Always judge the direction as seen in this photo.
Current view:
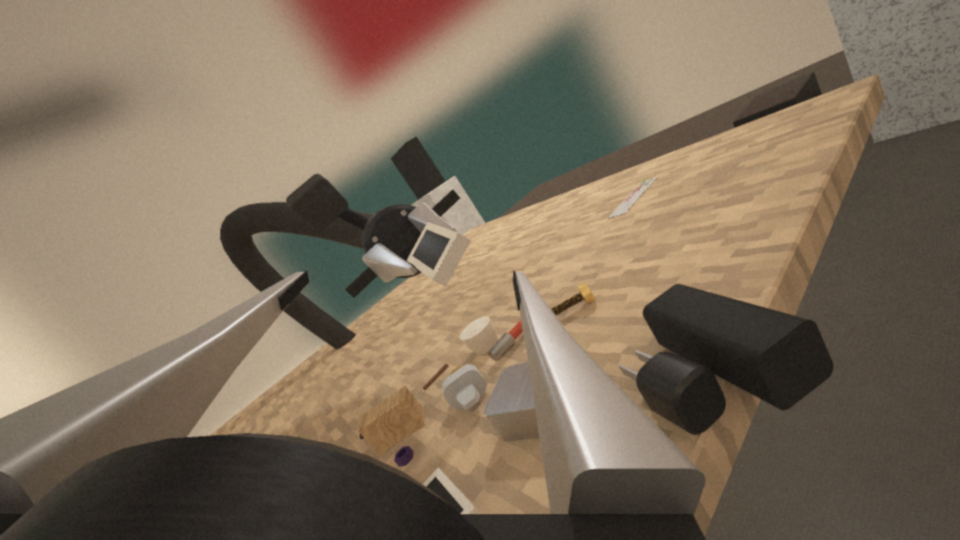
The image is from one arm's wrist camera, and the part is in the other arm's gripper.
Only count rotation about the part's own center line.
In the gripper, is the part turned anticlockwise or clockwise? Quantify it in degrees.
Anticlockwise, 19°
